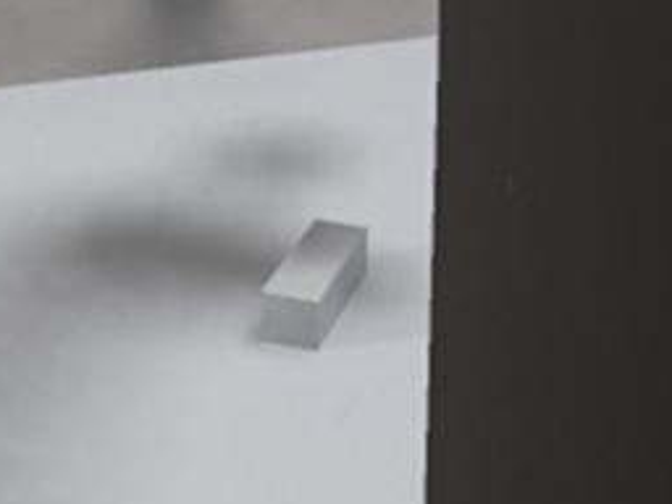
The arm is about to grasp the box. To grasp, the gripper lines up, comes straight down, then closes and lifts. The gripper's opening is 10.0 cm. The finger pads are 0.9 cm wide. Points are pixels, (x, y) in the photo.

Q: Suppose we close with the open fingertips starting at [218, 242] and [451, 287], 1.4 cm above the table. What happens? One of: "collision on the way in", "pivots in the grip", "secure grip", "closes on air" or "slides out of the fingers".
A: secure grip
